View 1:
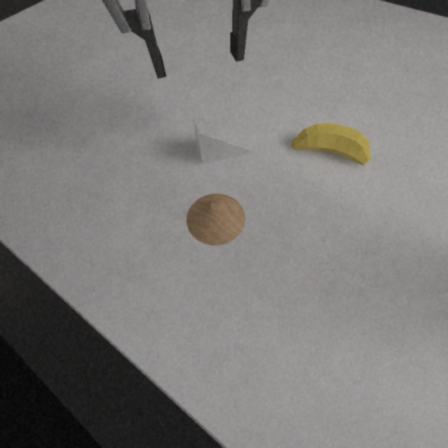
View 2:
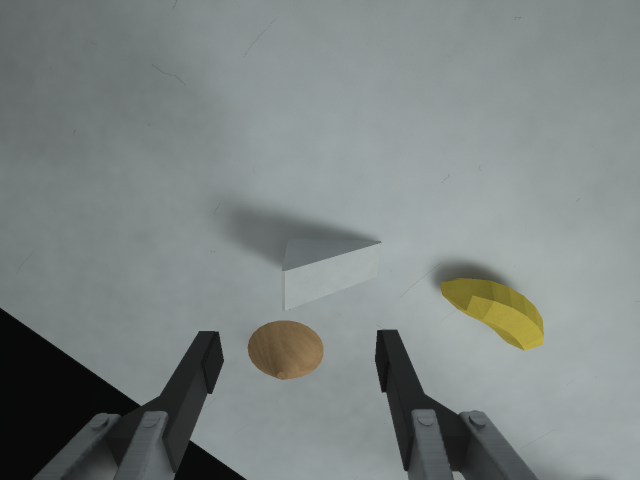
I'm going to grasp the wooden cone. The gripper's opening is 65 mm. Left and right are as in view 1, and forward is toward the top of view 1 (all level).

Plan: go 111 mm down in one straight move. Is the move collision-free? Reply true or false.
false
